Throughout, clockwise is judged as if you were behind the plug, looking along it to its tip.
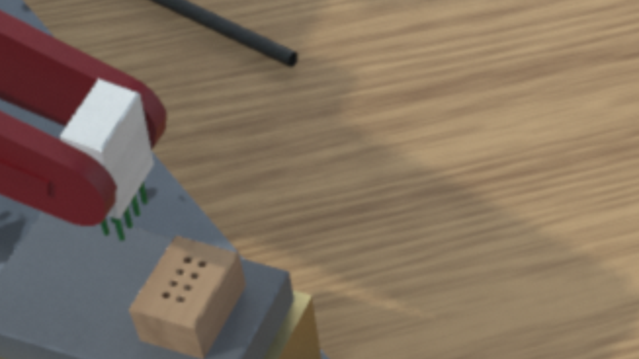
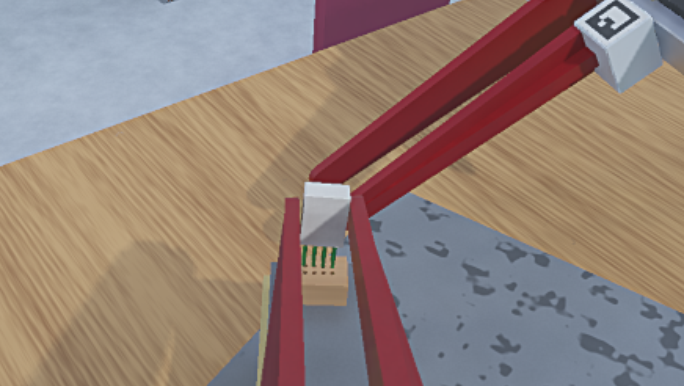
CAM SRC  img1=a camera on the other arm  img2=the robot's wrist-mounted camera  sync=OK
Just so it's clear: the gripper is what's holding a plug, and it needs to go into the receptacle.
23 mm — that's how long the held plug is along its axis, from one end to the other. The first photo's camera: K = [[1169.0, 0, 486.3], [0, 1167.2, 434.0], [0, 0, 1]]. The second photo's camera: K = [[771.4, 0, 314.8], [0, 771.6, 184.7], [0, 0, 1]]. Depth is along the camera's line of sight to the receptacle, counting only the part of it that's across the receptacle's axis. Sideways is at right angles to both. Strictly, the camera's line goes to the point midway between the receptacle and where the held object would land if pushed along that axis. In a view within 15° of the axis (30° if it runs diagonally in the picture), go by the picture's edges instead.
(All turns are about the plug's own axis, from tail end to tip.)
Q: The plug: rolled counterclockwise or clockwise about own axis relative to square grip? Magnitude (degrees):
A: 1.2° clockwise
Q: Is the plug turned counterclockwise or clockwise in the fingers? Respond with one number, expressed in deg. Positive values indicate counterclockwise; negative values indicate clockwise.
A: -1.2
